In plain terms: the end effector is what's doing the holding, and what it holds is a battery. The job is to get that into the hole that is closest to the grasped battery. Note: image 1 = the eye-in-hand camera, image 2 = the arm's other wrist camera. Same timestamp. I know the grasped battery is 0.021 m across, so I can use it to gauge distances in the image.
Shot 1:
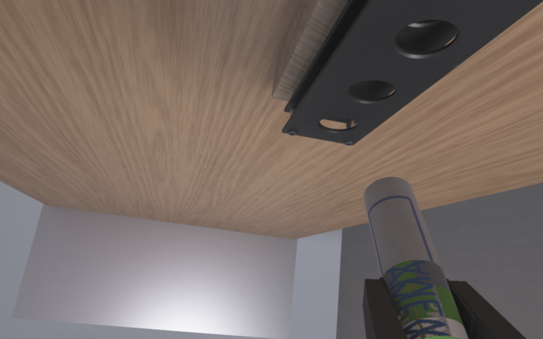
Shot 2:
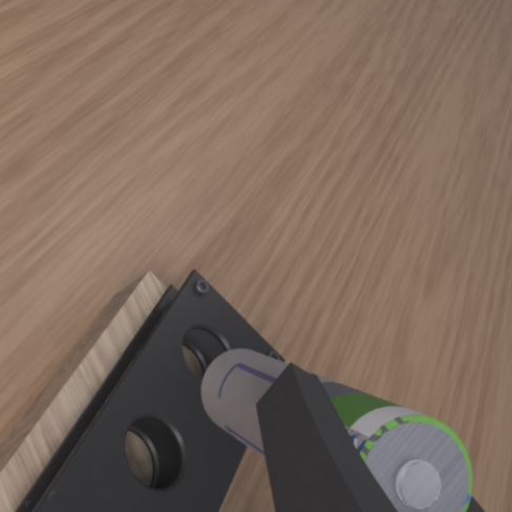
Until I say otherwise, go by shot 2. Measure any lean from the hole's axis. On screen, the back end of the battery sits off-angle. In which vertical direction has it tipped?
Down
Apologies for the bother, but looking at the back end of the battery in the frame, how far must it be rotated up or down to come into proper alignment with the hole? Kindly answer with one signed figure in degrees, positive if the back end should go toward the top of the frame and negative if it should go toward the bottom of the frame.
+20°
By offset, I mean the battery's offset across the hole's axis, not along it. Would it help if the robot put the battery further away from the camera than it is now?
Yes
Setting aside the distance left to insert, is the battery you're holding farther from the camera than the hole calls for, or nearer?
Nearer
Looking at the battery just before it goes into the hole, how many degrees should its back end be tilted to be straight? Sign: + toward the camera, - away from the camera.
-29°
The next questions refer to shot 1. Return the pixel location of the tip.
[387, 194]
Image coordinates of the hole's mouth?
[371, 92]
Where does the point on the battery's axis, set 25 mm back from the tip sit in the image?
[400, 238]
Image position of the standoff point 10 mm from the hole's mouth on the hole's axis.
[370, 112]
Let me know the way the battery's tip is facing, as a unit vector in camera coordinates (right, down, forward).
[0.03, -0.63, 0.77]
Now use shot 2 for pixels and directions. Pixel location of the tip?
[239, 389]
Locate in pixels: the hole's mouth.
[155, 451]
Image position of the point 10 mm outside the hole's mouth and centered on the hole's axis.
[175, 444]
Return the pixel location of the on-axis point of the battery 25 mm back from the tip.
[284, 413]
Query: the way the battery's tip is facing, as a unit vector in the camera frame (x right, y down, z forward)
[-0.18, 0.06, 0.98]
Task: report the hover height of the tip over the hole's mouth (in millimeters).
49
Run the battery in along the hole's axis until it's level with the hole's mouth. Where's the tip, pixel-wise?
[133, 435]
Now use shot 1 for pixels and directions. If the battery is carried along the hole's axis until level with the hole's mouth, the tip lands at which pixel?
[390, 94]
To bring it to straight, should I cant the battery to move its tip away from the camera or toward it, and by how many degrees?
Tip toward the camera, 33°
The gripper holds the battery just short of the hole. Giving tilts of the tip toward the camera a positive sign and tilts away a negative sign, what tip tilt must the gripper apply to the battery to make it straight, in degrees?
+33°
